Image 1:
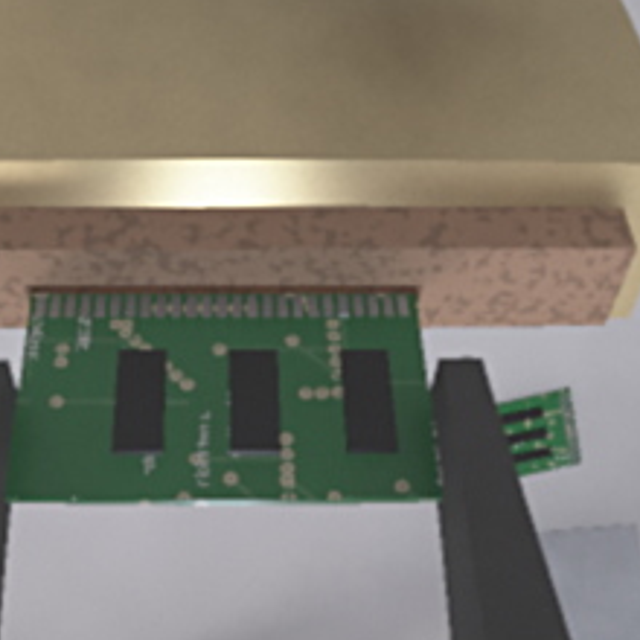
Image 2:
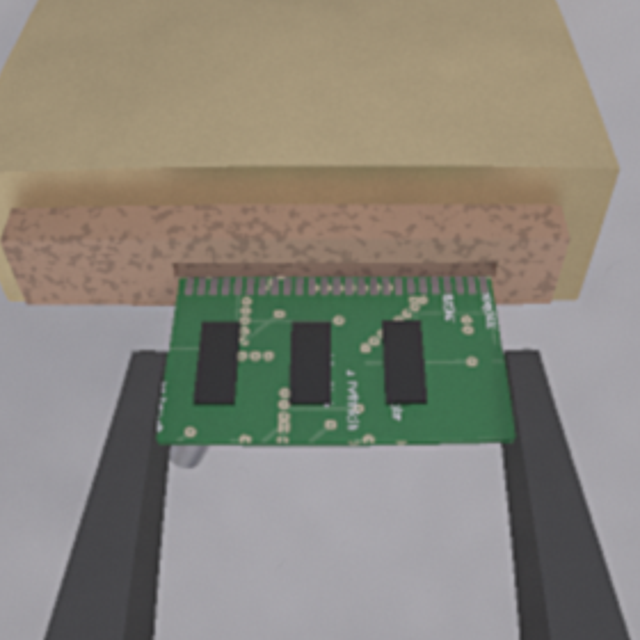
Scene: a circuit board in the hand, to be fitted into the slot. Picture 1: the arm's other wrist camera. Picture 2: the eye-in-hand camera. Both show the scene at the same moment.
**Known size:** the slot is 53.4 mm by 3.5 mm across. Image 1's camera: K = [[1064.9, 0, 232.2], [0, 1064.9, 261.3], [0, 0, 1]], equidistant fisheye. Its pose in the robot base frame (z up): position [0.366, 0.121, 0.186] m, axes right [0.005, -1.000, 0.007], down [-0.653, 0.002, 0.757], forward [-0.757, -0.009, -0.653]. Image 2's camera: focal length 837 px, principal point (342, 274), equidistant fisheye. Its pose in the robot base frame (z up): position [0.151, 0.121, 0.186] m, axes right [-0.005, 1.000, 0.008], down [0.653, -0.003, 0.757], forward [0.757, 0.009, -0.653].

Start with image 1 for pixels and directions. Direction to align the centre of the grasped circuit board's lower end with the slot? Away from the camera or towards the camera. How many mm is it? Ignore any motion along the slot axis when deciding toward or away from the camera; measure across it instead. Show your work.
Image 1: leading end at (223, 296), slot at (223, 294)
Image 2: leading end at (335, 278), slot at (335, 270)
Let g be the gap along the axis, d the offset away from image 1's camera, and s the offset to the right in image 1
s ≈ 0.0 mm
In image 1 it looks 0.2 mm out along the axis: 0.78 g + 0.63 d = 0.2
In image 2 it looks 1.4 mm out along the axis: 0.75 g - 0.66 d = 1.4
Solving: g = 1.0 mm, d = -1.0 mm
So: Away, 1.0 mm

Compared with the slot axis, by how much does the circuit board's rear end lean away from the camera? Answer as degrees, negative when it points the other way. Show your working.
Leading end at (223, 296)
30 mm back along its center line: (223, 496)
If it were straight, that would be at (224, 496)
The difference has a component of 0.0 px towards the camera
At about 4.01 px/mm, that's 0.0 / 4.01 = 0.0 mm
Its rear end leans asin(0.0 / 30) = 0° that way
So: 0

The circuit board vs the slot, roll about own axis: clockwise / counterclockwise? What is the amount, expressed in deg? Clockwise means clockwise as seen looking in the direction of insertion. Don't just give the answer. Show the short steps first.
Across its leading end, its midline runs from (36, 296) to (410, 296)
Matched to the slot, that would run from (36, 296) to (410, 296)
So it's rolled about 0°
So: 0 degrees
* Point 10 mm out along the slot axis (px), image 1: (224, 355)
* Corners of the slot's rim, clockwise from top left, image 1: (25, 286), (422, 285), (418, 302), (29, 303)
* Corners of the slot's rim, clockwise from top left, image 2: (172, 264), (497, 263), (494, 277), (175, 278)
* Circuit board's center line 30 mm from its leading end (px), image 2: (336, 439)
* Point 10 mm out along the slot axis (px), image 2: (335, 318)
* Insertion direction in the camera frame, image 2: [-0.01, -0.76, 0.65]
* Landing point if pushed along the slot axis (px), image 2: (335, 274)
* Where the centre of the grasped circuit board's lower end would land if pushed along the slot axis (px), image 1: (223, 290)

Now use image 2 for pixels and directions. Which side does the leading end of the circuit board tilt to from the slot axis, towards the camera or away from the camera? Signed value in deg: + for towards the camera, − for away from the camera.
0

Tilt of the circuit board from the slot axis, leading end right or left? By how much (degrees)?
0 degrees
